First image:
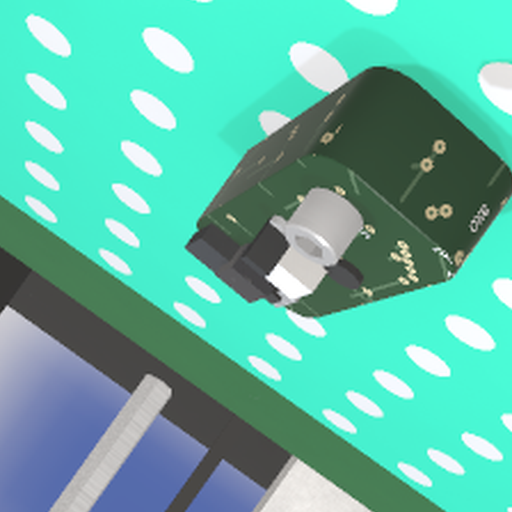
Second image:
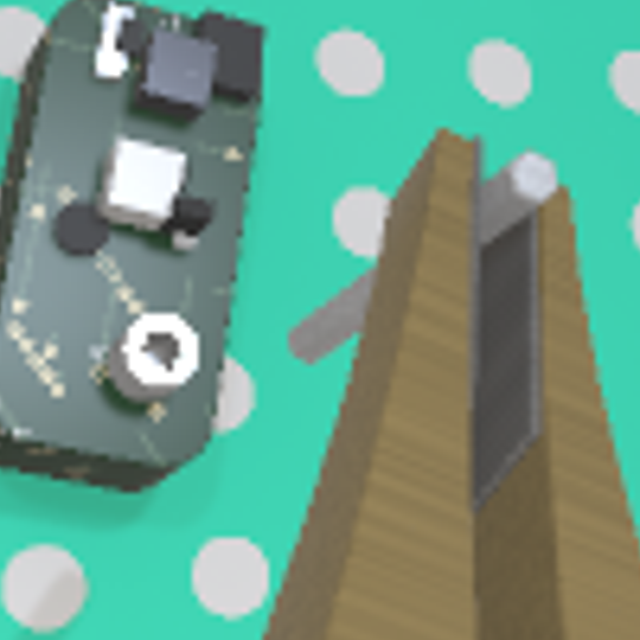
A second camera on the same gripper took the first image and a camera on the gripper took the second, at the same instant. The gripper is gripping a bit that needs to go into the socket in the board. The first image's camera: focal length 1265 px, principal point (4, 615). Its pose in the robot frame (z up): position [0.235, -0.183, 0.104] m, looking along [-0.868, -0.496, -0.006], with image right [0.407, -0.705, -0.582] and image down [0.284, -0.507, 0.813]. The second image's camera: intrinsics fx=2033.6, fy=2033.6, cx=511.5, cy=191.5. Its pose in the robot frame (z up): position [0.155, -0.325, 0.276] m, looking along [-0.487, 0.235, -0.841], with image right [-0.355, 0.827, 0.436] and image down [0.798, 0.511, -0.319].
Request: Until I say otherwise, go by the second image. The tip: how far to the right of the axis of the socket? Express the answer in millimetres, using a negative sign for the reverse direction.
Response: 7.7

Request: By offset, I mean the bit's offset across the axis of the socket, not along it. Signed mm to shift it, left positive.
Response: 7.7 mm

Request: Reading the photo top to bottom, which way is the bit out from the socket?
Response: Toward the bottom

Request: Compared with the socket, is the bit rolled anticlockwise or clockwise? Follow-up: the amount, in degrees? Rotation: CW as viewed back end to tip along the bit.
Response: Can't tell exactly from this view: somewhere between 26 degrees clockwise and 11 degrees anticlockwise. I'd look again from closer, or from another side.
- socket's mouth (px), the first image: (309, 246)
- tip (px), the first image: (160, 383)
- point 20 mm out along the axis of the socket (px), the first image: (238, 346)
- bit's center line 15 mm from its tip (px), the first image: (104, 461)
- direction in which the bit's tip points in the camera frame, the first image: [0.58, -0.81, 0.01]
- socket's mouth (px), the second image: (162, 349)
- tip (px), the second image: (306, 343)
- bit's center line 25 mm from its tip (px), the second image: (388, 283)
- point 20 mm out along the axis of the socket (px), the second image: (209, 308)
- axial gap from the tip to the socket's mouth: 34.2 mm
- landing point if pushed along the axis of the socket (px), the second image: (215, 409)
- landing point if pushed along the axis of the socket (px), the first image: (286, 206)
